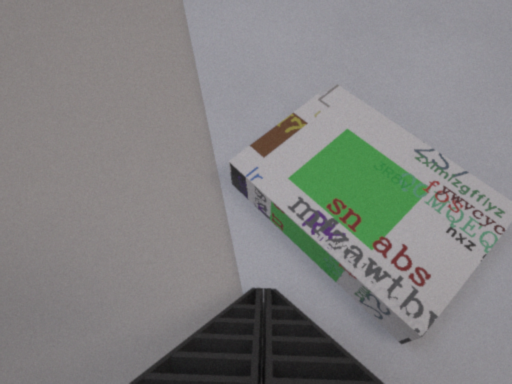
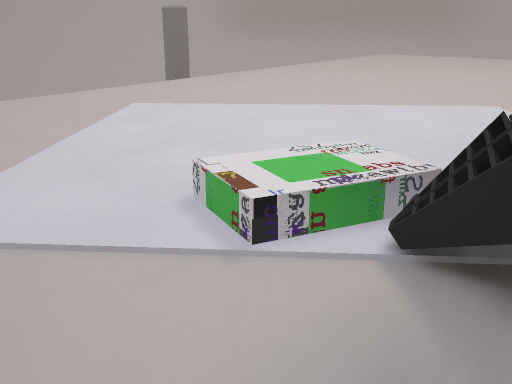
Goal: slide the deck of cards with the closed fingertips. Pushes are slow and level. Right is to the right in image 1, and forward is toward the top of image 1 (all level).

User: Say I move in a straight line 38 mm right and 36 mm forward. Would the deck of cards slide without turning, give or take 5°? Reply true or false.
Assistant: true
